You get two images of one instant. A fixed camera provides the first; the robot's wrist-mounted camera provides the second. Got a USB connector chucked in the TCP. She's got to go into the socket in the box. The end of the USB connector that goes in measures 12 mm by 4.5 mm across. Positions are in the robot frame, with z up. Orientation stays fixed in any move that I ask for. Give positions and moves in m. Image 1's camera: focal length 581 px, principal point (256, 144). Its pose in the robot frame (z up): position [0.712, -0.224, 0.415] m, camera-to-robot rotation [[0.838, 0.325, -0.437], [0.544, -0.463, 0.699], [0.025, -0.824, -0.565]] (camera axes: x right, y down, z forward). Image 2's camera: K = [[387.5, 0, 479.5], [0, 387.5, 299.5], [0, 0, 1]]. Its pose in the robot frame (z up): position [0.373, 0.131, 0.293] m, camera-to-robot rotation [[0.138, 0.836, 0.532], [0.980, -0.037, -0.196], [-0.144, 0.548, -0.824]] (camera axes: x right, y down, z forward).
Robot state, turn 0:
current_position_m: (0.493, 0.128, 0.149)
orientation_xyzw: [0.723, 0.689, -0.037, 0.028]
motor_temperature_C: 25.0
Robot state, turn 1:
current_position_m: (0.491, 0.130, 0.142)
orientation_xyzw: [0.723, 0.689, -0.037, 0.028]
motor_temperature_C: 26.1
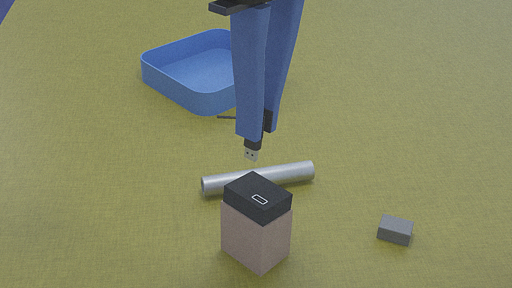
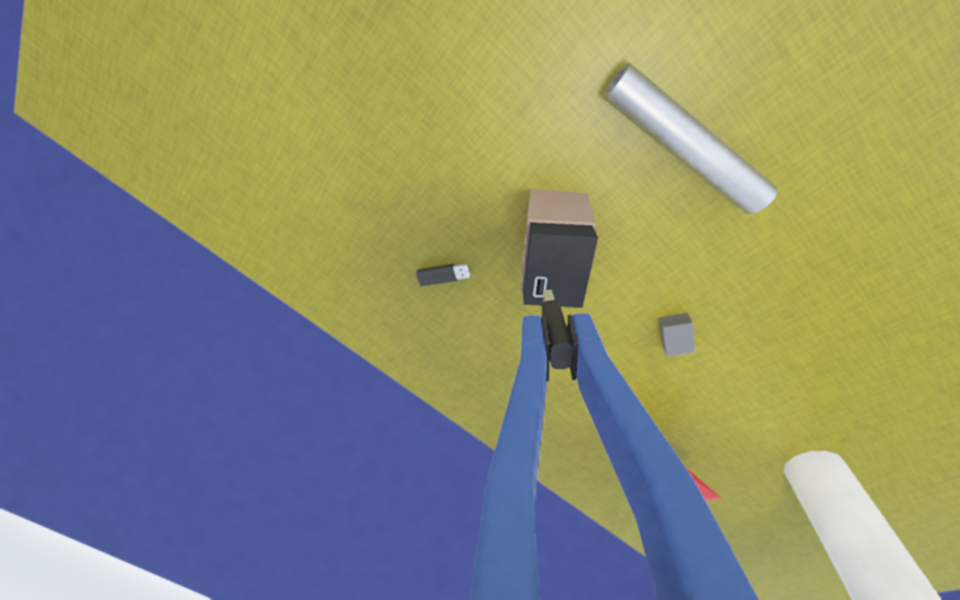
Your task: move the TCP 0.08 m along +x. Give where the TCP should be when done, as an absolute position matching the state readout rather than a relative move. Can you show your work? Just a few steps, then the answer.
Now at (0.491, 0.130, 0.142)
Move by (0.080, 0.000, 0.000)
x: 0.491 + 0.080 = 0.571
y: 0.130 + 0.000 = 0.130
z: 0.142 + 0.000 = 0.142
So: (0.571, 0.130, 0.142)

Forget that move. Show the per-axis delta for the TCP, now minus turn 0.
(-0.002, 0.002, -0.007)

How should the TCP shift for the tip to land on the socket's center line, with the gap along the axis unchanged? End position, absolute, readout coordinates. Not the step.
(0.506, 0.128, 0.142)
